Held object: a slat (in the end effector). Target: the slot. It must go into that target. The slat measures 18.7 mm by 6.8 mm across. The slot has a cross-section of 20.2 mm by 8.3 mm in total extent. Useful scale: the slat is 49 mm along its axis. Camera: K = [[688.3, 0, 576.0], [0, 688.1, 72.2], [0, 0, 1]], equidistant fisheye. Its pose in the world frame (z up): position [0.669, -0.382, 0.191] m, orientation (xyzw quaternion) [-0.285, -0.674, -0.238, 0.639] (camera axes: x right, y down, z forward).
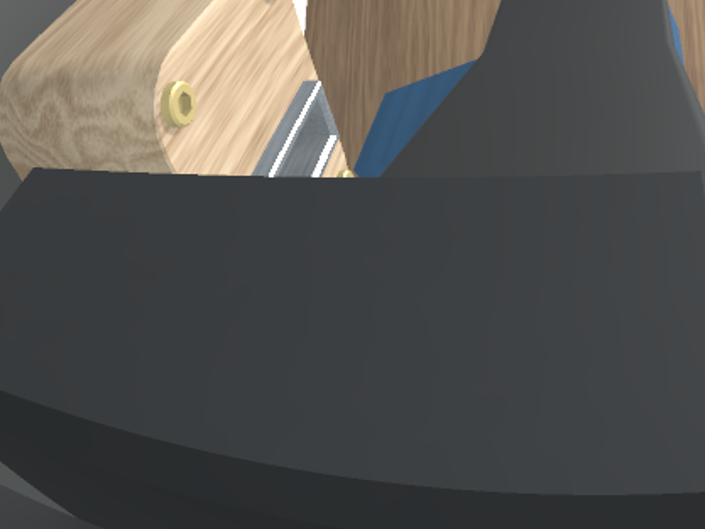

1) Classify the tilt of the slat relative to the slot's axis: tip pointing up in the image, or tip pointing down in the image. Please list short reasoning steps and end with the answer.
Tip at (380, 145)
30 mm back along its center line: (551, 87)
If it were straight, that would be at (569, 140)
The difference has a component of 51.3 px up in the image
At about 6.82 px/mm, that's 51.3 / 6.82 = 7.5 mm
Its rear end leans asin(7.5 / 30) = 14° that way, so its tip points down in the image
Answer: down
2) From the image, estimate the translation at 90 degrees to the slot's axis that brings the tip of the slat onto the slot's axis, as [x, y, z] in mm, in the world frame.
[2.3, -0.3, 0.0]
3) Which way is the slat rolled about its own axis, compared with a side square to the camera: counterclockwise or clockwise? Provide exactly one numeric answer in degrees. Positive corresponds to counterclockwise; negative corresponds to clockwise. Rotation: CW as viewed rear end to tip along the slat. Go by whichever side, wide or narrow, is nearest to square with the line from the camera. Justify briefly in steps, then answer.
Across its tip, its midline runs from (368, 129) to (392, 160)
Square to the camera, that would run from (373, 124) to (387, 165)
So it's rolled about 33° counterclockwise
Answer: 33
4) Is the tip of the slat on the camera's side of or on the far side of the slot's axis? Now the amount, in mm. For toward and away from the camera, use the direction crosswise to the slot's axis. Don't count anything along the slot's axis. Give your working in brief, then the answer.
Tip at (380, 145), slot at (308, 155)
Gap along the axis ≈ 12.0 mm
Pushed straight in, it lands at (313, 146)
Its miss has a component of 4.6 px away from the camera
Scale that way ≈ 2.67 px/mm
Offset = 4.6 / 2.67 = 1.7 mm
Answer: 1.7 mm to the far side
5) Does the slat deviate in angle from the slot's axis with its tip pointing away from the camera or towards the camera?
away
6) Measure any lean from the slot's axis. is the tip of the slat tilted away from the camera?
yes
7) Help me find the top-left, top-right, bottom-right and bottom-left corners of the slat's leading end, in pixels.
(384, 93), (405, 123), (377, 201), (352, 170)
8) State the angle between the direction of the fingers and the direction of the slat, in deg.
90
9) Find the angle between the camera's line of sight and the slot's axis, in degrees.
63
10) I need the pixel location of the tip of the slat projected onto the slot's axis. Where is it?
(377, 154)
